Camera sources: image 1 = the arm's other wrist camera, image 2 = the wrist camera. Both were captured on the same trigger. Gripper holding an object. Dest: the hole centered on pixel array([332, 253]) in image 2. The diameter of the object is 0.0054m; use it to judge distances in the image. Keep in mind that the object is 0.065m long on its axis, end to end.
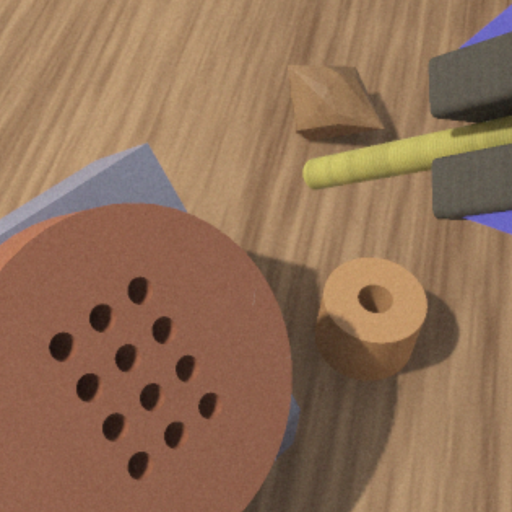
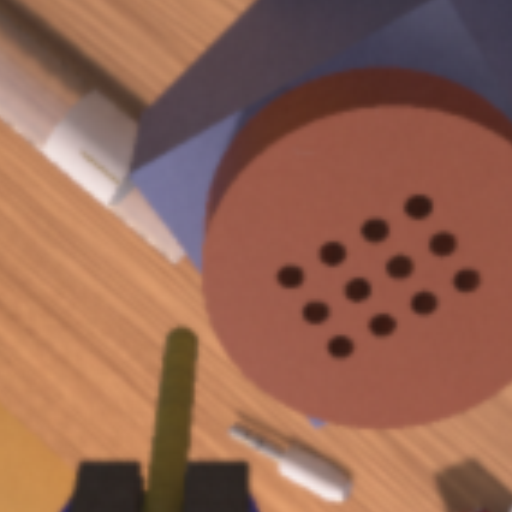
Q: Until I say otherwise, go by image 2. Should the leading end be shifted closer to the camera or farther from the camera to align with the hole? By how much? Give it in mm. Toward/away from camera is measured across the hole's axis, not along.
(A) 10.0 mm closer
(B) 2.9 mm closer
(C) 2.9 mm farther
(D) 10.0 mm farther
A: D

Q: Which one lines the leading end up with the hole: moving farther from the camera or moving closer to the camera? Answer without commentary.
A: farther

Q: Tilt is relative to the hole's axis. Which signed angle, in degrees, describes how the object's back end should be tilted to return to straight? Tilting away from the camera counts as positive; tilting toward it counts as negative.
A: +4°

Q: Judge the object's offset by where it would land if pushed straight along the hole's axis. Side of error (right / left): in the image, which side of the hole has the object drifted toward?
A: Left

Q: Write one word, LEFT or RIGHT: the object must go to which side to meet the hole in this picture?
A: RIGHT

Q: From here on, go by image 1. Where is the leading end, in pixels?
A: [315, 174]

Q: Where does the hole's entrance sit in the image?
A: [164, 330]

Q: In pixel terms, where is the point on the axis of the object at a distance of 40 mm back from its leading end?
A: [501, 138]

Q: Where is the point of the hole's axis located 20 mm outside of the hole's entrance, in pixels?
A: [213, 332]

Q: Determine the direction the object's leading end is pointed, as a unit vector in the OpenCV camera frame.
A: [-0.61, 0.04, 0.79]

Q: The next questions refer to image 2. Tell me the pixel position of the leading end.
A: [182, 341]

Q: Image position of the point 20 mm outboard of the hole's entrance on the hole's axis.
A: [340, 313]

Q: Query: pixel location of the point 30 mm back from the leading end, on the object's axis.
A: [168, 465]

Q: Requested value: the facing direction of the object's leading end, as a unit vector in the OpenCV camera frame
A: [0.01, -0.25, 0.97]

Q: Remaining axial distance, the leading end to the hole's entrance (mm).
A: 40.9 mm

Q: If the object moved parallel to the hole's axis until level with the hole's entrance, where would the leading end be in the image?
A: [192, 213]

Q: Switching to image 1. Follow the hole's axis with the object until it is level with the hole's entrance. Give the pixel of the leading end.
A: [199, 198]
